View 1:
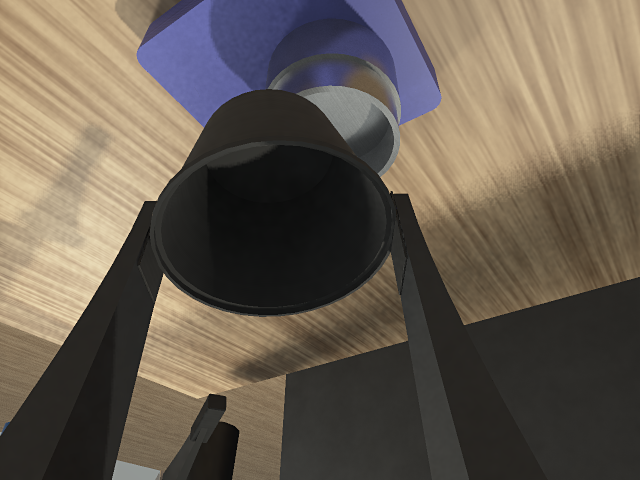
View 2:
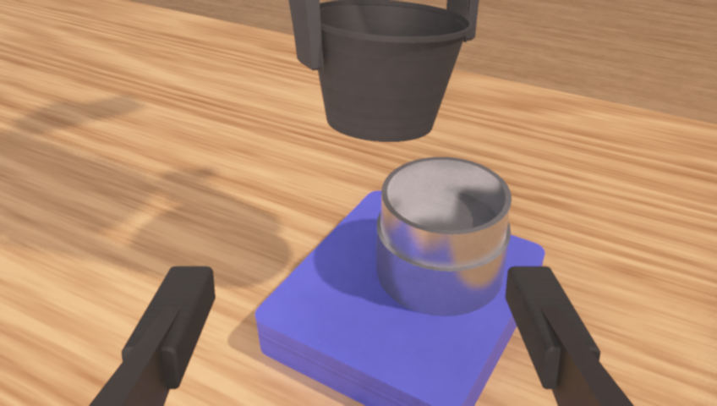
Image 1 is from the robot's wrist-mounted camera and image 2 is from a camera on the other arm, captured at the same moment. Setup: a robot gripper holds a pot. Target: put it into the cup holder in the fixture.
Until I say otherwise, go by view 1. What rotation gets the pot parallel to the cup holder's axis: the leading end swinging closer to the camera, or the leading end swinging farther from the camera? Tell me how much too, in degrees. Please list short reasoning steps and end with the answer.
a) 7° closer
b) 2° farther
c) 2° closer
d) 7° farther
Leading end at (269, 151)
30 mm back along its center line: (274, 210)
If it were straight, that would be at (261, 219)
The difference has a component of 8.4 px closer to the camera
At about 2.22 px/mm, that's 8.4 / 2.22 = 3.8 mm
Its back end leans asin(3.8 / 30) = 7° that way, so its leading end points farther from the camera
Final answer: a
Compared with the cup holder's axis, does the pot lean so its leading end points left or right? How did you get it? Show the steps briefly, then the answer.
Leading end at (269, 151)
30 mm back along its center line: (274, 210)
If it were straight, that would be at (261, 219)
The difference has a component of 13.4 px right
At about 3.39 px/mm, that's 13.4 / 3.39 = 4.0 mm
Its back end leans asin(4.0 / 30) = 8° that way, so its leading end points left
Final answer: left
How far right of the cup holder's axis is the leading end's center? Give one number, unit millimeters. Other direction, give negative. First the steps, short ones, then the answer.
Leading end at (269, 151), cup holder at (331, 145)
Gap along the axis ≈ 30.1 mm
Pushed straight in, it lands at (276, 98)
Its miss has a component of 57.3 px left
Scale that way ≈ 2.52 px/mm
Offset = 57.3 / 2.52 = 22.7 mm
Final answer: -22.7
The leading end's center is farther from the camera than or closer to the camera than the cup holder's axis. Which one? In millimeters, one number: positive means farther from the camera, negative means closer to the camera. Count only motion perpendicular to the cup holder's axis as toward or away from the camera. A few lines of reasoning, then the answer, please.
View 1: leading end at (269, 151), cup holder at (331, 145)
View 2: leading end at (379, 121), cup holder at (445, 192)
Let g be the gap along the axis, d the offset away from view 1's camera, and s the offset to the right in view 1
s ≈ -22.8 mm
In view 1 it looks 1.9 mm out along the axis: 0.65 g + 0.76 d + 0.07 s = 1.9
In view 2 it looks 27.9 mm out along the axis: 0.8 g - 0.51 d + 0.31 s = 27.9
Solving: g = 30.2 mm, d = -21.2 mm
Final answer: -21.2
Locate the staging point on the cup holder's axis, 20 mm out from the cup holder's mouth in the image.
(331, 179)
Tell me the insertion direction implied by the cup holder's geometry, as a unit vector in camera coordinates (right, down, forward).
[0.02, -0.79, 0.62]
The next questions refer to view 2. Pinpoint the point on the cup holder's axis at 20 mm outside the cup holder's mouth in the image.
(449, 154)
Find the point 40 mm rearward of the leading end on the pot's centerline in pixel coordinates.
(387, 26)
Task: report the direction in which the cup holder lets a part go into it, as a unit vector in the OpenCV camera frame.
[0.01, 0.79, 0.61]
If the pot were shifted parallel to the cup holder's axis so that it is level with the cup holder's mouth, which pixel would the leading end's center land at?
(379, 179)
